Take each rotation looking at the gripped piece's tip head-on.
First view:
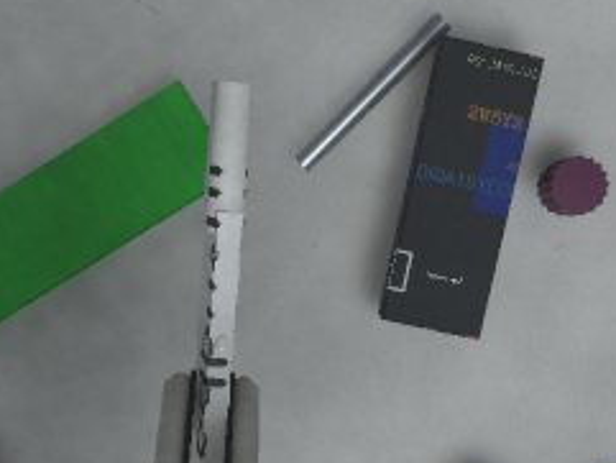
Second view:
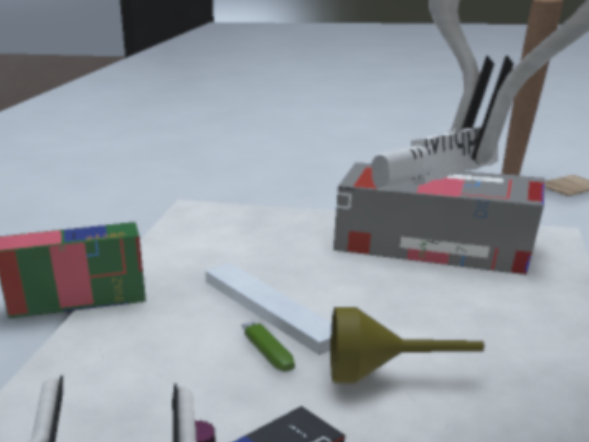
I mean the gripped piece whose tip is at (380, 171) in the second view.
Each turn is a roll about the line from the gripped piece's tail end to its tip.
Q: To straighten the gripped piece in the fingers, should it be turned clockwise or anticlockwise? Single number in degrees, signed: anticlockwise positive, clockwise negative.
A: -10

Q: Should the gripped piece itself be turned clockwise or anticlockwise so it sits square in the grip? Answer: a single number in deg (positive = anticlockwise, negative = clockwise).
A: -10
